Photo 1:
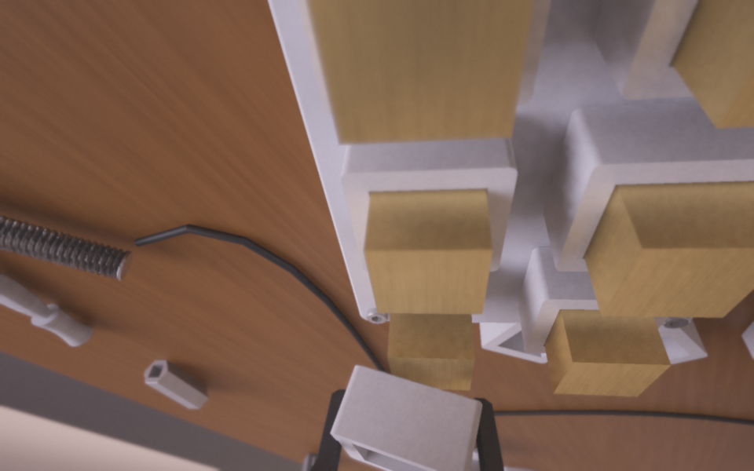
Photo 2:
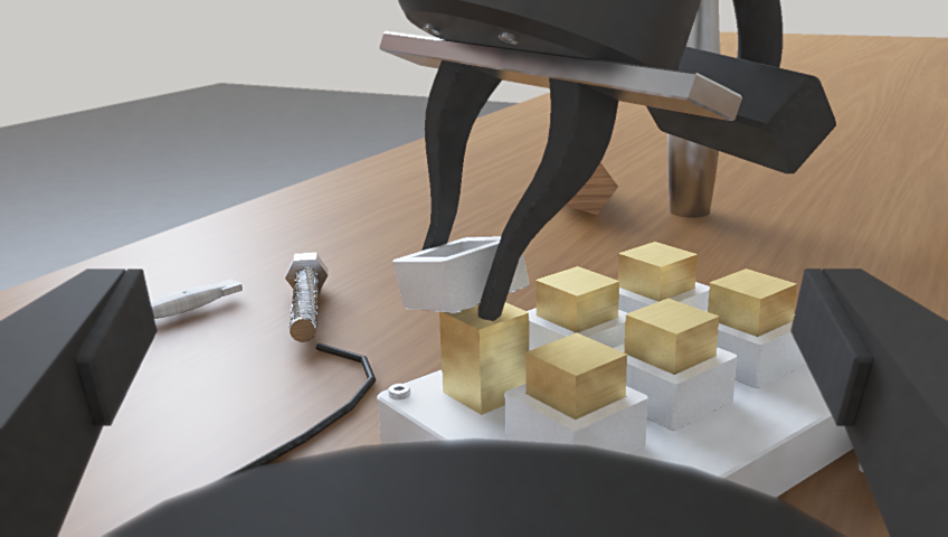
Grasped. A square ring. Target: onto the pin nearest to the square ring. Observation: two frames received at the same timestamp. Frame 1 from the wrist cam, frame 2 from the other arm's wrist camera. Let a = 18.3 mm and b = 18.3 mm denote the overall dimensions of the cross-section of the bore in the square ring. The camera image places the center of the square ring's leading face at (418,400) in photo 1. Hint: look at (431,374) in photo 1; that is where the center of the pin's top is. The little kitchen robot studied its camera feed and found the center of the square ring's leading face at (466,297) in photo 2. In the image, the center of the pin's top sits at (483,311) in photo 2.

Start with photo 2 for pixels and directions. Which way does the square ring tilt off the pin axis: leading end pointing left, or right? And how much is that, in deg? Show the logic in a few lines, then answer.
Leading end at (466,297)
10 mm back along its center line: (458,262)
If it were straight, that would be at (465,263)
The difference has a component of 6.7 px left
At about 3.66 px/mm, that's 6.7 / 3.66 = 1.8 mm
Its tail end leans asin(1.8 / 10) = 10° that way, so its leading end points right
Answer: right, 10°
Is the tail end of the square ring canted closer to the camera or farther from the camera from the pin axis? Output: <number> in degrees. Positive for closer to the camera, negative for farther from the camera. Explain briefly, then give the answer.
Leading end at (466,297)
10 mm back along its center line: (458,262)
If it were straight, that would be at (465,263)
The difference has a component of 2.2 px farther from the camera
At about 1.22 px/mm, that's 2.2 / 1.22 = 1.8 mm
Its tail end leans asin(1.8 / 10) = 10° that way, so its leading end points closer to the camera
Answer: -10
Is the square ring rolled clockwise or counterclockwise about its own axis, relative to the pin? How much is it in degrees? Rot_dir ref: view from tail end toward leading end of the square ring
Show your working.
Across its leading end, its midline runs from (427,311) to (502,284)
Matched to the pin, that would run from (427,311) to (502,284)
So it's rolled about 0°
Answer: 0°
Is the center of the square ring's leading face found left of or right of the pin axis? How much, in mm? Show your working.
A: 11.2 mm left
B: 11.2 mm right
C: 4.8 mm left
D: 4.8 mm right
Leading end at (466,297), pin at (483,311)
Gap along the axis ≈ 4.5 mm
Pushed straight on, it lands at (466,312)
Its miss has a component of 17.4 px left
Scale that way ≈ 3.6 px/mm
Offset = 17.4 / 3.6 = 4.8 mm
Answer: C
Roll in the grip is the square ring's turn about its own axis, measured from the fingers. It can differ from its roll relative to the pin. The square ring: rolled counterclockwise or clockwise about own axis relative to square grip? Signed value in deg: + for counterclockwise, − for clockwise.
4
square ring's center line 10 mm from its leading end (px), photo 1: (405,447)
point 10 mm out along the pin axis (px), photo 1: (431,422)
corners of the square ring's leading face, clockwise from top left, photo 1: (354,362), (483,401), (473,433), (370,400)
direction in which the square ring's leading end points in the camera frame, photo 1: [0.32, -0.78, 0.54]
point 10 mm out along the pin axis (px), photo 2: (483,277)
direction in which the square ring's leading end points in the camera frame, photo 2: [0.21, 0.96, 0.16]
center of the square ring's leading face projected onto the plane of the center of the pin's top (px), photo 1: (418,380)
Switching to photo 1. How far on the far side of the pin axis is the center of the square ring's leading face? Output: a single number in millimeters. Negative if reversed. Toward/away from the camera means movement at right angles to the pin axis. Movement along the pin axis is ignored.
4.0
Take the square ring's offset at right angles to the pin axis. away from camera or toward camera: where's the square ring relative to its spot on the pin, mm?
away from camera, 4.0 mm
